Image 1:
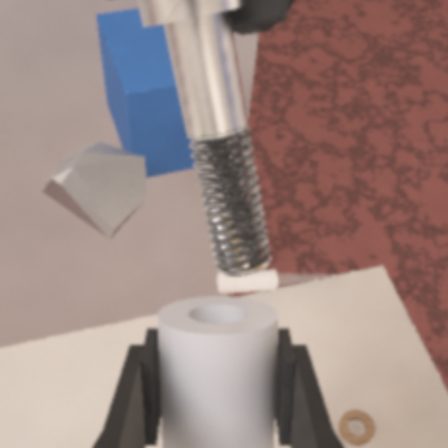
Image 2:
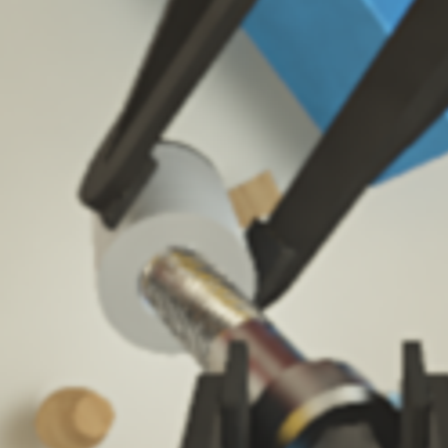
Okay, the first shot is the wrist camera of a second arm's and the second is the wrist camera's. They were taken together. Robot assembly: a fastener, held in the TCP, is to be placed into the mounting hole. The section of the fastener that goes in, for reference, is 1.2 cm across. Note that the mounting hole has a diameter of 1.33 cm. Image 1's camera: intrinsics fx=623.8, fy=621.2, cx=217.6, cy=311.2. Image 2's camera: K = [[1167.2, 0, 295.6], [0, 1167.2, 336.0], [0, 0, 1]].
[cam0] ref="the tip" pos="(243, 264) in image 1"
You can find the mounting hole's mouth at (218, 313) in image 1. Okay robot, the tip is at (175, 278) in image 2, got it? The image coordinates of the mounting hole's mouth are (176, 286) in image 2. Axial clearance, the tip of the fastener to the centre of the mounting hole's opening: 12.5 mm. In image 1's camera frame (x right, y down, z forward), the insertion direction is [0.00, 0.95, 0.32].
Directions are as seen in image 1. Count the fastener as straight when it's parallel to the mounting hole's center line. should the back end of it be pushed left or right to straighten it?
right

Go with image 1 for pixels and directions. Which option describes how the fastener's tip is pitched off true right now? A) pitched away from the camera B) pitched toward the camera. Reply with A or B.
A

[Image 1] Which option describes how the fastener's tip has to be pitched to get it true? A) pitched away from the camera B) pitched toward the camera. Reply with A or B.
B

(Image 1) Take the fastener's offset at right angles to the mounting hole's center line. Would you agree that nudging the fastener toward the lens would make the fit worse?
Yes

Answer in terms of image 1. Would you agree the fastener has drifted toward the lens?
Yes
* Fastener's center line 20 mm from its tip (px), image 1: (225, 172)
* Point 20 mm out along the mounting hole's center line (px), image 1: (218, 224)
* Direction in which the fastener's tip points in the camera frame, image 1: [0.19, 0.86, 0.47]
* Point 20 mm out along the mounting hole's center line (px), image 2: (188, 341)
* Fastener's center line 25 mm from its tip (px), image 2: (237, 346)
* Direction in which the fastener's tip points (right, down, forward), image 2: [-0.43, -0.42, 0.80]
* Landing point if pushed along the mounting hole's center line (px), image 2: (168, 246)
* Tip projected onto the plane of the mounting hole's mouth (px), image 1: (242, 321)
